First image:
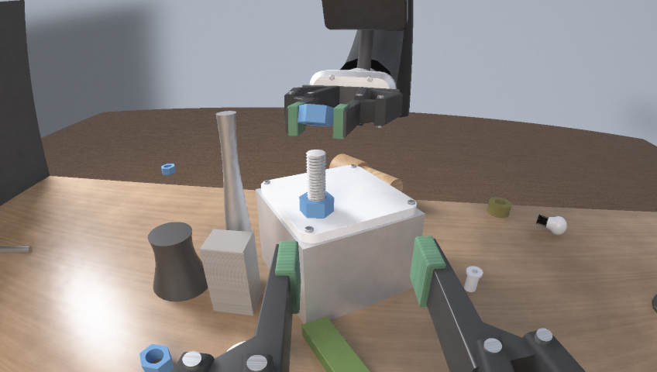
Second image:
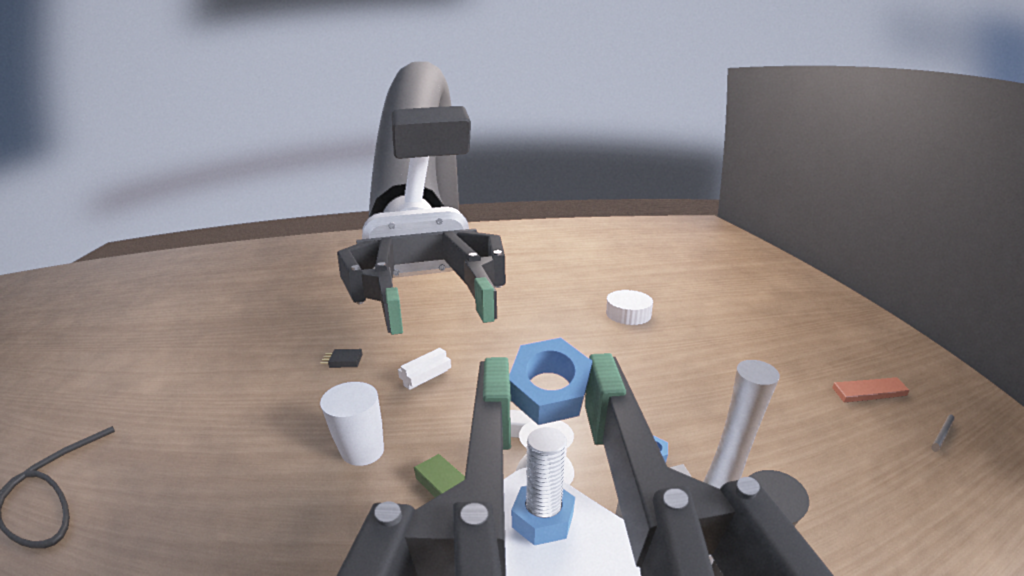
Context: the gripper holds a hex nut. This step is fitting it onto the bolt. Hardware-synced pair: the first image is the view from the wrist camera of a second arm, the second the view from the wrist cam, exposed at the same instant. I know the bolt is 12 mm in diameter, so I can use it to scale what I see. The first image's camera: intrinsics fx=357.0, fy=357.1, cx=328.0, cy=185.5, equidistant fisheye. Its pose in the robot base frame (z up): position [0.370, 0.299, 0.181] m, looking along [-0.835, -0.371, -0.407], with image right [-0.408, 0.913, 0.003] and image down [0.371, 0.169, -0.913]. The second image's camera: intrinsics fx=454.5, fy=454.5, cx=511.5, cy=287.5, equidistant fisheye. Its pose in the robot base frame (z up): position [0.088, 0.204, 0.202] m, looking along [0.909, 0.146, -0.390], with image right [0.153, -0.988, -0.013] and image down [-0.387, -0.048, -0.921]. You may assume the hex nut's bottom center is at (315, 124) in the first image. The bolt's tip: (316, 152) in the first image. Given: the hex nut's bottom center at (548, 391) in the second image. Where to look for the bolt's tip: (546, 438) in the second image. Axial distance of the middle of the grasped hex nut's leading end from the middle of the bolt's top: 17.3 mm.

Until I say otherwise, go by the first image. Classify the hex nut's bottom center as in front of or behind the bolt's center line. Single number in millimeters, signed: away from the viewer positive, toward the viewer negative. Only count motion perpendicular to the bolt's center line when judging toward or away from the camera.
0

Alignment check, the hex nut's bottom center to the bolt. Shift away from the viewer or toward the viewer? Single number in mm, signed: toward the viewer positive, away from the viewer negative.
0

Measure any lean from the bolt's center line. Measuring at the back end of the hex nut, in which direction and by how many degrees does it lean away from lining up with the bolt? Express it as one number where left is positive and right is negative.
-6°

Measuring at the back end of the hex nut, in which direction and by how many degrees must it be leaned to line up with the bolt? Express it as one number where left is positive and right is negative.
+6°

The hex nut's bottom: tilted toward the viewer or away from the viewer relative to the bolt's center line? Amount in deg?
20 degrees toward

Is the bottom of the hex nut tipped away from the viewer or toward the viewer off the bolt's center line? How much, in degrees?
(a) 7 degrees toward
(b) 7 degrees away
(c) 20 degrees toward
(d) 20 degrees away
c
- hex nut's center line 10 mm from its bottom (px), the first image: (317, 107)
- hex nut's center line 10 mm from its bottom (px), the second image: (550, 370)
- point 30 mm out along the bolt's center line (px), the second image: (550, 351)
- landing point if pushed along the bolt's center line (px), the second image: (547, 439)
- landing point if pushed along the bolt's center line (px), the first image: (316, 152)

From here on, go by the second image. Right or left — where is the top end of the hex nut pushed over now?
It is pushed over to the right.
